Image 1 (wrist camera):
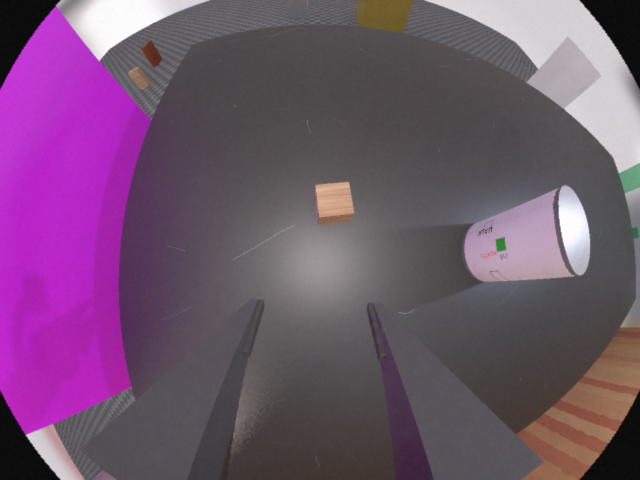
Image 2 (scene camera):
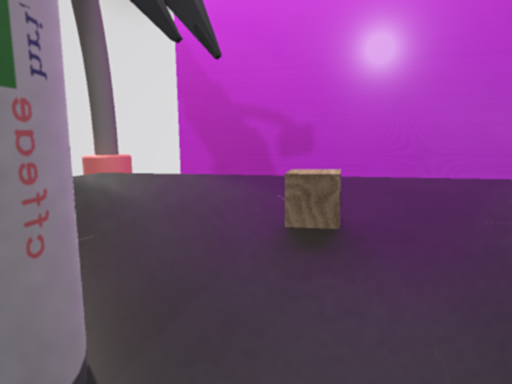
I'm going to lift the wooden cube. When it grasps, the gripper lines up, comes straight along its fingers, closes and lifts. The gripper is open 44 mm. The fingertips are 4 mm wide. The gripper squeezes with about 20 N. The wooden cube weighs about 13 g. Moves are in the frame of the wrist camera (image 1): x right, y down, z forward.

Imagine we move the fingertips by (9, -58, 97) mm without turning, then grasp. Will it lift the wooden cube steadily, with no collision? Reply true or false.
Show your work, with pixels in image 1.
Open fingertips: (303, 204) and (354, 205)
Their height above the table: 16 mm
Way in: clear.
The fingers overlap it by 16 mm from their tips.
Width at the pads: 28 mm
Once gripped, the pads press on it head-on.
Weight: about 13 g
Center of mass: (333, 204)
The pads can hold that.
Answer: true
